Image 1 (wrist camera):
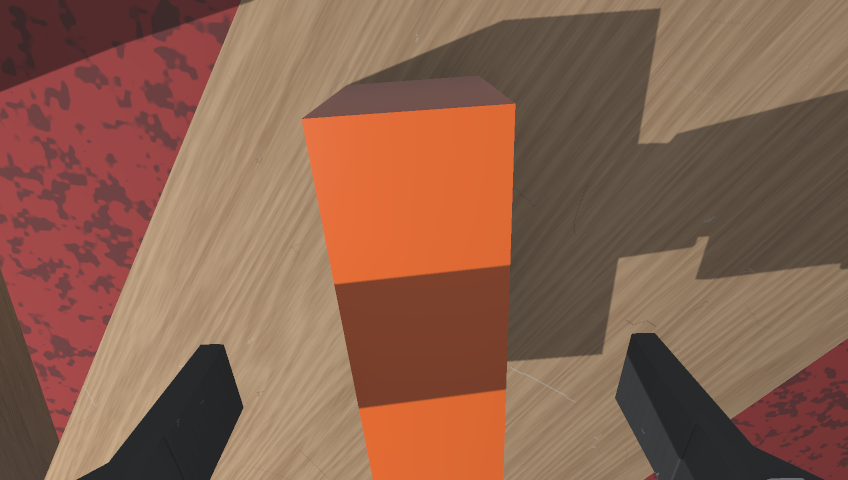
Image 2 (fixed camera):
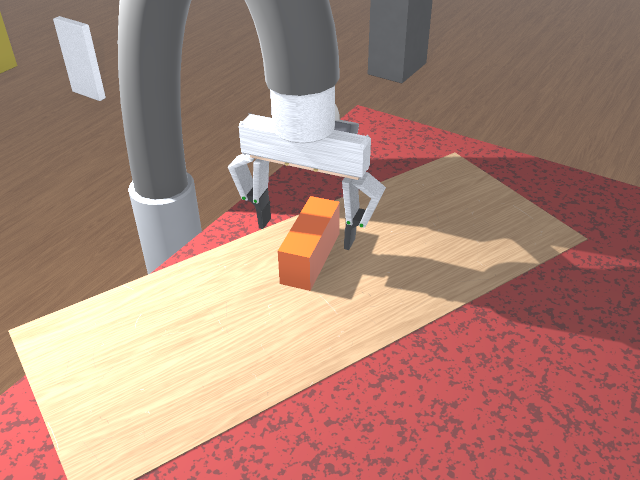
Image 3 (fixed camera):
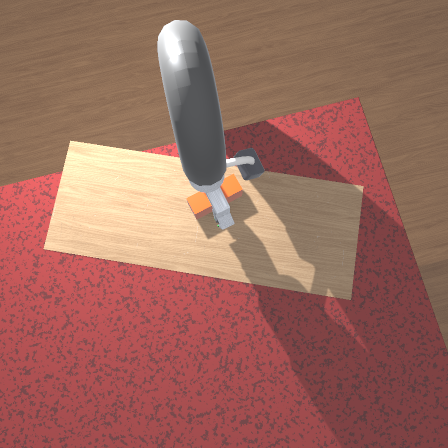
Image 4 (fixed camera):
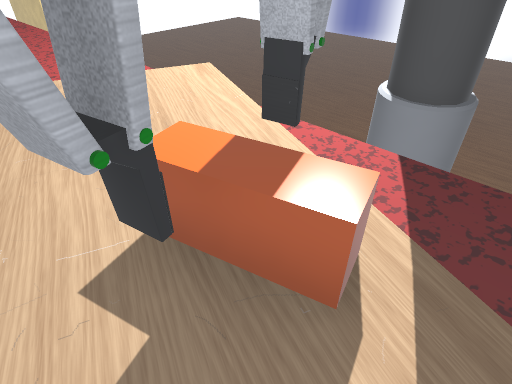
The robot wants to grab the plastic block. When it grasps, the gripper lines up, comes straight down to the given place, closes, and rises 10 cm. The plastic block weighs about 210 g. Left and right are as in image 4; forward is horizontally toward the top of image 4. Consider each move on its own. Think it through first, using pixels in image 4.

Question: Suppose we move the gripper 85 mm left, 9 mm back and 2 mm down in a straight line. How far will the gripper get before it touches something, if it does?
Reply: Path of the gripper's tip: (228, 161) to (46, 175)
Height above the table: 48 mm to 46 mm
After 58 mm, a finger hits the plastic block at (194, 124).
Answer: About 58 mm

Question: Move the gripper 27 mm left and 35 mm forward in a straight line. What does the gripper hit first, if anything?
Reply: Path of the gripper's tip: (228, 161) to (184, 129)
Height above the table: 48 mm to 48 mm
Nothing is in the way.
Answer: Nothing
